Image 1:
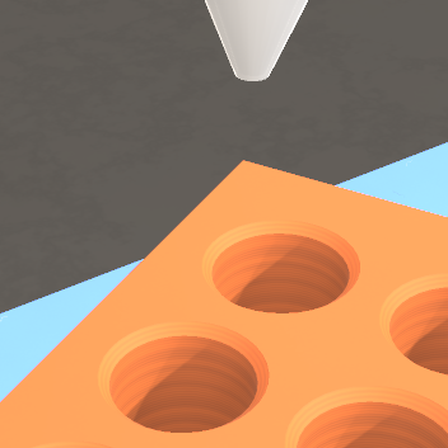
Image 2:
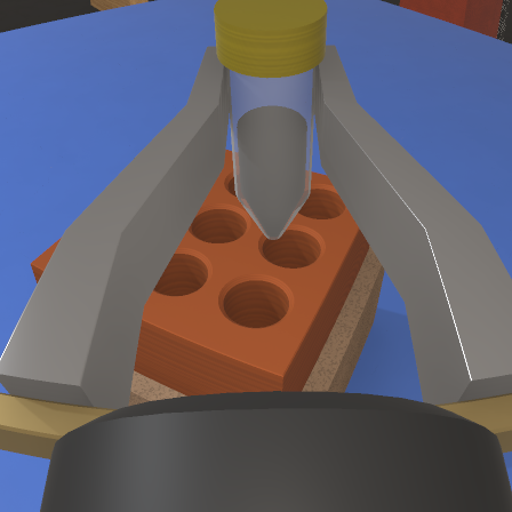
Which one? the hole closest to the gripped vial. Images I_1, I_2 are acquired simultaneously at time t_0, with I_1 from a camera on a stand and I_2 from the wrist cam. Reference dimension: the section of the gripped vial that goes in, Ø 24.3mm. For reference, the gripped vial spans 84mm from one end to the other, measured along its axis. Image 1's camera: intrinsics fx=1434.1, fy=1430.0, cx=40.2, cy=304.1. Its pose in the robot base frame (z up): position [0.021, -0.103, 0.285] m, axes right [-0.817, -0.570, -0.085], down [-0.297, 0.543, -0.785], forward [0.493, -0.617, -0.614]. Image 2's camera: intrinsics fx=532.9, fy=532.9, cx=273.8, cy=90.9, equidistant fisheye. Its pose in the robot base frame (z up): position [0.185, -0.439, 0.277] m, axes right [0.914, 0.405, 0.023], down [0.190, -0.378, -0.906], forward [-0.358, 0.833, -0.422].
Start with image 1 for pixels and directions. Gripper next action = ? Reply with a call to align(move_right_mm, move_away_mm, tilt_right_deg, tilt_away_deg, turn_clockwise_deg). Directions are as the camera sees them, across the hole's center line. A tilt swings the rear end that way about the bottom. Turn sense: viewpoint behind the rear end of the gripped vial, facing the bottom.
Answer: align(5.7, -4.7, -2, -7, 0)
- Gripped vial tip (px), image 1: [252, 74]
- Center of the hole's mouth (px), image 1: [280, 264]
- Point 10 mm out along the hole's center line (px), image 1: [281, 222]
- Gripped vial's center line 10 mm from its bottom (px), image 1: [254, 21]
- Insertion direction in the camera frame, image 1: [0.08, 0.78, 0.61]
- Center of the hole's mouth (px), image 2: [256, 299]
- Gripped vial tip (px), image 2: [273, 233]
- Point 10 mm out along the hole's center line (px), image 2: [256, 282]
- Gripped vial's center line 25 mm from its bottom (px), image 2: [272, 180]
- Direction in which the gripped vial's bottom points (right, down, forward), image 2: [0.01, 0.84, 0.54]
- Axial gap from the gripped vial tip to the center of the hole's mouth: 39.3 mm
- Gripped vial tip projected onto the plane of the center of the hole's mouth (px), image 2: [271, 308]
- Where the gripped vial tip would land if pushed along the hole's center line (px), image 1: [250, 250]
